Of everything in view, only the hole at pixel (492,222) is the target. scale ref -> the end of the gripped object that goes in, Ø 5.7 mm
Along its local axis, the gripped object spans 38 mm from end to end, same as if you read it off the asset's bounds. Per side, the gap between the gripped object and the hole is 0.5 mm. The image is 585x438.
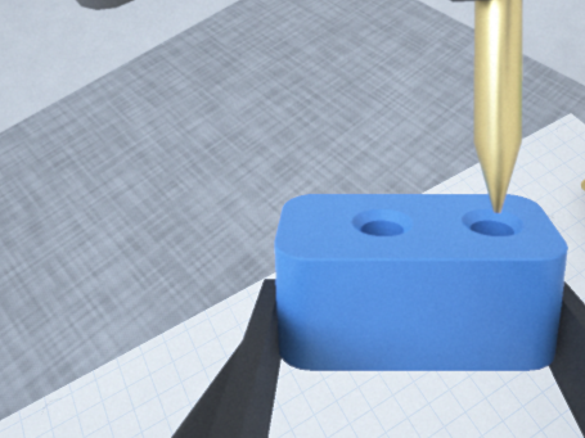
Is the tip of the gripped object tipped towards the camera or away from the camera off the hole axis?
Towards

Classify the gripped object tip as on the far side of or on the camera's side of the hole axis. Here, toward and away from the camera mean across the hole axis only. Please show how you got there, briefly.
Tip at (497, 212), hole at (492, 222)
Gap along the axis ≈ 10.5 mm
Pushed straight in, it lands at (490, 289)
Its miss has a component of 66.0 px towards the camera
Scale that way ≈ 3.45 px/mm
Offset = 66.0 / 3.45 = 19.1 mm
Answer: Camera's side
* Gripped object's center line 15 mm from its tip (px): (497, 87)
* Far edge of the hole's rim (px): (493, 213)
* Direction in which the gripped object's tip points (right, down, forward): [-0.01, 1.00, -0.03]
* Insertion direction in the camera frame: [0.00, 0.95, 0.30]
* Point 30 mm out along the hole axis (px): (508, 26)
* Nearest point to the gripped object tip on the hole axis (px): (497, 158)
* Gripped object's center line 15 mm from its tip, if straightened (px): (507, 91)
